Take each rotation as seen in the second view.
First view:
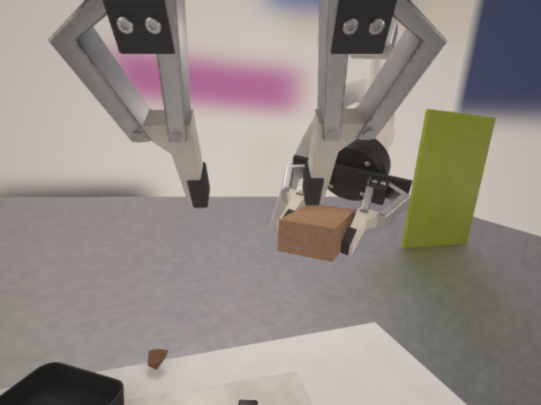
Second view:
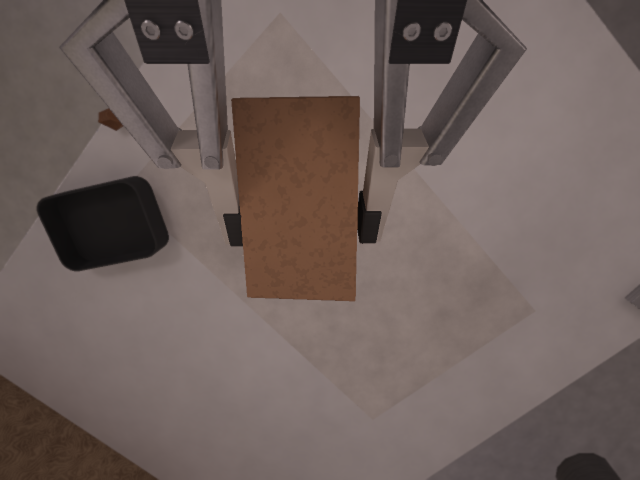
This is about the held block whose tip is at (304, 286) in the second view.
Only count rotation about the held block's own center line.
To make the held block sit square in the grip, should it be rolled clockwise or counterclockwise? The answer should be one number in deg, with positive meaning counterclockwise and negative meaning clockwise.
8.3
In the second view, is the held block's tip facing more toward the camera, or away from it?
away
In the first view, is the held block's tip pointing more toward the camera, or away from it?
toward
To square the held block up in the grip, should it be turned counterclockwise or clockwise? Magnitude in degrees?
counterclockwise, 8.3°
